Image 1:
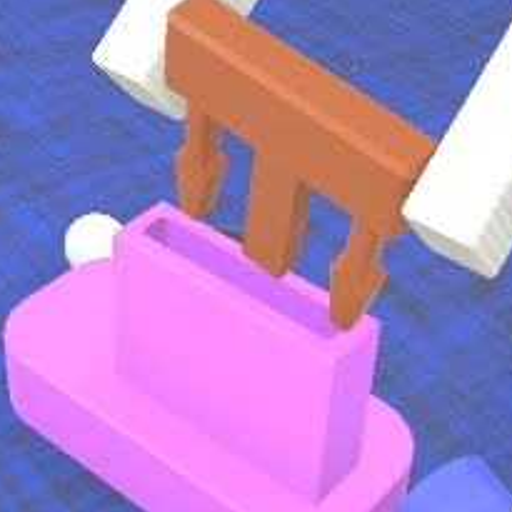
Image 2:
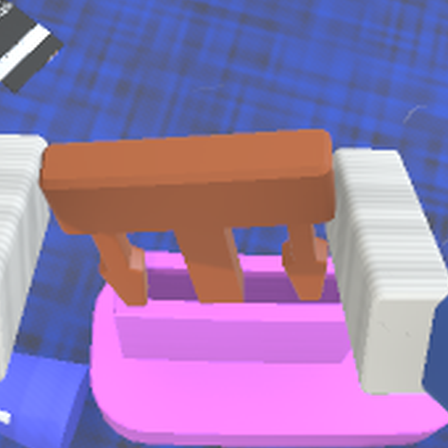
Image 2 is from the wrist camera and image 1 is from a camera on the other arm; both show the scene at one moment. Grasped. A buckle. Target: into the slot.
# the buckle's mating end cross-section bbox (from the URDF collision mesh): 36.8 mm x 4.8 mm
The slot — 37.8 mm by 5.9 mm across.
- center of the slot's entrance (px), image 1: [241, 274]
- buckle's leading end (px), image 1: [269, 259]
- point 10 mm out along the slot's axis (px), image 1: [244, 223]
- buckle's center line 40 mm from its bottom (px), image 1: [300, 75]
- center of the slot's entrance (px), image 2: [242, 286]
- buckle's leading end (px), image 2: [222, 291]
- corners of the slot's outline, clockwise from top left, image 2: [133, 266], [350, 272], [351, 304], [131, 298]
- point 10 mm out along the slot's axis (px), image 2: [246, 268]
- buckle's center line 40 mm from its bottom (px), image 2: [180, 156]
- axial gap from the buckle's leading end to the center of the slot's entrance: 3.6 mm
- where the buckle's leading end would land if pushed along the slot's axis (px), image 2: [221, 298]
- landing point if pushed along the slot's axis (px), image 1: [268, 277]

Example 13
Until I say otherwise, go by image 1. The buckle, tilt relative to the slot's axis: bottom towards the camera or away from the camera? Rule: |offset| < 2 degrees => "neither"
away

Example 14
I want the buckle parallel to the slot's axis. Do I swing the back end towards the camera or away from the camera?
away

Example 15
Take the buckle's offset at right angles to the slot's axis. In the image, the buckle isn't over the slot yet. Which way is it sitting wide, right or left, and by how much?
Right, 4.2 mm

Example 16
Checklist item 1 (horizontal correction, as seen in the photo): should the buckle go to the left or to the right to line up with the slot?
Left

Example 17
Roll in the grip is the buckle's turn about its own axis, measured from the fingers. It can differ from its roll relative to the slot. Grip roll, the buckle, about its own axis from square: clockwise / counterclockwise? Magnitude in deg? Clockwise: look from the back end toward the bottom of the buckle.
clockwise, 1 degree

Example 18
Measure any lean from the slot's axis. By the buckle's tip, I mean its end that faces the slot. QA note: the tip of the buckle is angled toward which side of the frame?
Left

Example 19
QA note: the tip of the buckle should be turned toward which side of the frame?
Right

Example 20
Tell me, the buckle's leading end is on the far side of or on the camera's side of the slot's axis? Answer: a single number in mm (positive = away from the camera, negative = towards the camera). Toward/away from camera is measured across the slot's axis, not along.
-0.3
